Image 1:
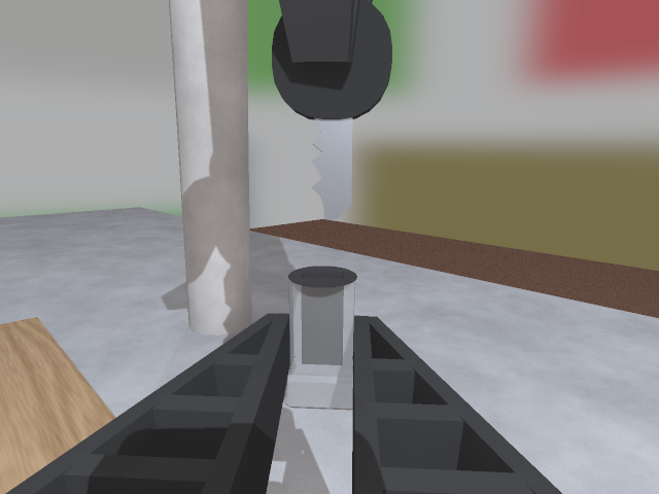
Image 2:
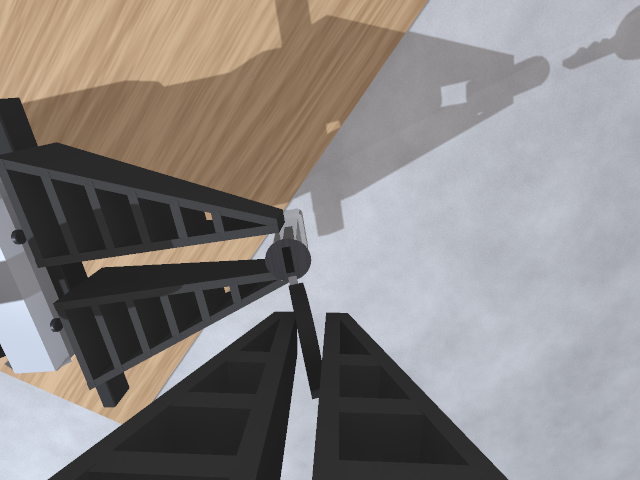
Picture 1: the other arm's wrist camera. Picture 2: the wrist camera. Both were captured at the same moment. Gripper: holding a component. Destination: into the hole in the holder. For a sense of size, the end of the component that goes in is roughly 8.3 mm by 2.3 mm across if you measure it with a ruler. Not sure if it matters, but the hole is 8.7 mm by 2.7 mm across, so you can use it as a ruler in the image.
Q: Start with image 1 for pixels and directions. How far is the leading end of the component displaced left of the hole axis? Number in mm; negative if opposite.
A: -2
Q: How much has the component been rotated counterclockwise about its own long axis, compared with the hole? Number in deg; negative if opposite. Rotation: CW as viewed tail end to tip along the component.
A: 1
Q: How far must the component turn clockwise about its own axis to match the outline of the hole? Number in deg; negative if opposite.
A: 1
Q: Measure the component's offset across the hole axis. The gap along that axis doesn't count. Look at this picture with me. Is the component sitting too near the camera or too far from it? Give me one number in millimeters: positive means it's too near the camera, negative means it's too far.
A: -1 mm
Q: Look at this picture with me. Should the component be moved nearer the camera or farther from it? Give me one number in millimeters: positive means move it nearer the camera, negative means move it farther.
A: +1 mm
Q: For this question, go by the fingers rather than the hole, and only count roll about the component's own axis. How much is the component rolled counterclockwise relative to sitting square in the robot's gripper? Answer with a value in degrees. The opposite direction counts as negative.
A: 9
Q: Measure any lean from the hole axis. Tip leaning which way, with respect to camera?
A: Toward the camera.
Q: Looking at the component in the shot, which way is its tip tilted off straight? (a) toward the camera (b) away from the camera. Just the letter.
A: a
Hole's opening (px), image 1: (322, 276)
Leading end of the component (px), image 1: (331, 219)
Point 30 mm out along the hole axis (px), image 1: (323, 126)
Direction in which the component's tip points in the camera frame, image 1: [-0.01, 0.99, 0.12]
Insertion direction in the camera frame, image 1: [-0.01, 0.97, 0.25]
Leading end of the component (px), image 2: (292, 280)
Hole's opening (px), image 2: (288, 260)
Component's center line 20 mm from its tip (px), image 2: (301, 313)
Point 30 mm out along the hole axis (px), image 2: (282, 308)
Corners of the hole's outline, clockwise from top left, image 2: (281, 247), (290, 246), (294, 272), (286, 273)
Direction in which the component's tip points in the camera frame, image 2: [-0.16, -0.32, 0.94]
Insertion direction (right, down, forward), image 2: [-0.03, -0.35, 0.94]
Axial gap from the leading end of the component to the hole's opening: 12 mm
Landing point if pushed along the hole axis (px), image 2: (293, 263)
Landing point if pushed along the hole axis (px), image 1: (330, 273)
